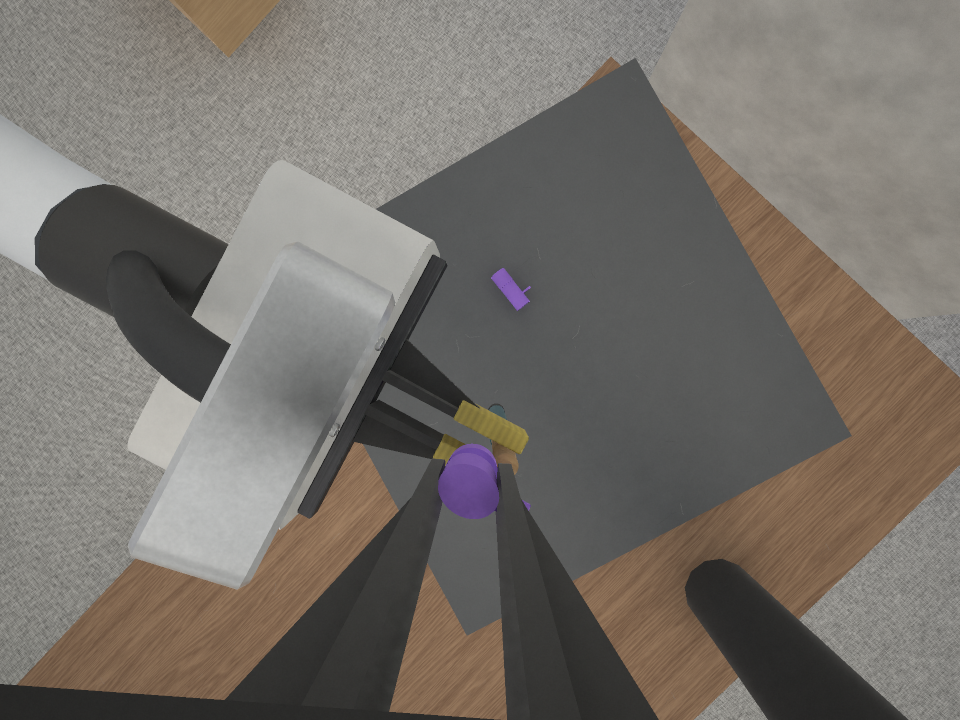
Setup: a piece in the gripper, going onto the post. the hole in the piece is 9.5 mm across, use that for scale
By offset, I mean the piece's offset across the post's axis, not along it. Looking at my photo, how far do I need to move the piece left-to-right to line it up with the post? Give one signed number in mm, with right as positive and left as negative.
+11.7 mm
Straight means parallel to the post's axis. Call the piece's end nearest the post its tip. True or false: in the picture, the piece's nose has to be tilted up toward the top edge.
True
